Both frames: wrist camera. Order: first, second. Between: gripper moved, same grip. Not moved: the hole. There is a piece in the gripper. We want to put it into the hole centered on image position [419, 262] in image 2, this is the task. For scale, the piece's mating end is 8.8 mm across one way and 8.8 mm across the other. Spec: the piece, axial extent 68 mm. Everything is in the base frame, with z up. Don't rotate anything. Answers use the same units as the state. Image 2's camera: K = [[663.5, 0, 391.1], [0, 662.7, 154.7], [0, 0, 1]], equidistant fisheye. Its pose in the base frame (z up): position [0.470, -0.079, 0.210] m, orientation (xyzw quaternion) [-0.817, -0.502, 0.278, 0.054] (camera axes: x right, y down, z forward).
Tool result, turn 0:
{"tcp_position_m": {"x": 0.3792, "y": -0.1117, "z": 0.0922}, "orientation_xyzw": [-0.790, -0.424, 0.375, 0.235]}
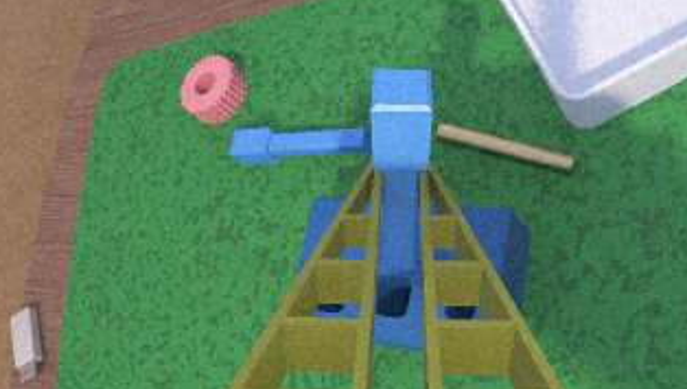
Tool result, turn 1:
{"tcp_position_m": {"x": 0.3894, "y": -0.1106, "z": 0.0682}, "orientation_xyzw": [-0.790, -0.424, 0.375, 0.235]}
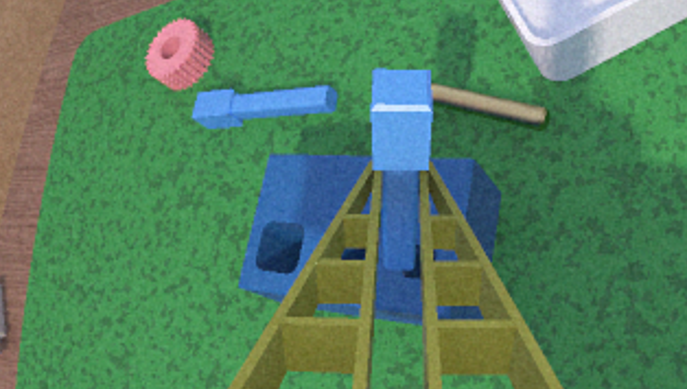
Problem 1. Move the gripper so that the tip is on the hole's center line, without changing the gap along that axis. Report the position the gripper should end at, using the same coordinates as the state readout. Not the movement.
{"x": 0.3915, "y": -0.1072, "z": 0.0682}

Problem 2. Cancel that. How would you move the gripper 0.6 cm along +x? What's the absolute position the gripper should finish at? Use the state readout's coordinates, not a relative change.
{"x": 0.3954, "y": -0.1106, "z": 0.0682}

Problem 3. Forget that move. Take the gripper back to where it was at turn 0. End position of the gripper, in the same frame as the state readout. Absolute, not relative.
{"x": 0.3792, "y": -0.1117, "z": 0.0922}
